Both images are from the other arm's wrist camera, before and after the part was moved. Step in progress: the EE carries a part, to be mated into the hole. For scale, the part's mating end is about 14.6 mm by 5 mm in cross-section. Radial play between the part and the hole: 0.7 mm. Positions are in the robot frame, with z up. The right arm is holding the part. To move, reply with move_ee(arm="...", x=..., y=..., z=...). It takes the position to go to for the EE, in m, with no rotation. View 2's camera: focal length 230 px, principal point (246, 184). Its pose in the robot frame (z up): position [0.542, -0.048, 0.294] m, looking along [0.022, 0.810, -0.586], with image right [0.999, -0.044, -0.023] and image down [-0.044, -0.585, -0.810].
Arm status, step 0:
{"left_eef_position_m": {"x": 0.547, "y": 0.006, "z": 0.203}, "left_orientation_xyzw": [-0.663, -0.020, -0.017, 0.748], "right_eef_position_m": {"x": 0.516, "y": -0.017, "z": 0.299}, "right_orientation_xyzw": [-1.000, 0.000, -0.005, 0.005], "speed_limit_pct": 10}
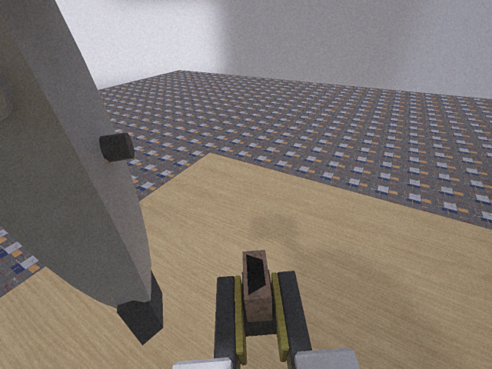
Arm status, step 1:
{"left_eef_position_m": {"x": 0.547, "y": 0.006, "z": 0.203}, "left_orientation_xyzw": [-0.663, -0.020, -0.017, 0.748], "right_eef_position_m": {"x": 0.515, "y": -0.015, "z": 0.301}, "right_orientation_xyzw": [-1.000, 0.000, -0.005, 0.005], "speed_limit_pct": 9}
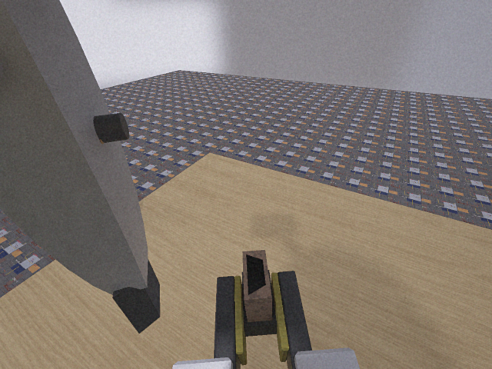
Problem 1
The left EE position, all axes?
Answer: {"x": 0.547, "y": 0.006, "z": 0.203}

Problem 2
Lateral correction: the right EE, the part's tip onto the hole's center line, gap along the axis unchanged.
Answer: move_ee(arm="right", x=0.544, y=0.001, z=0.302)
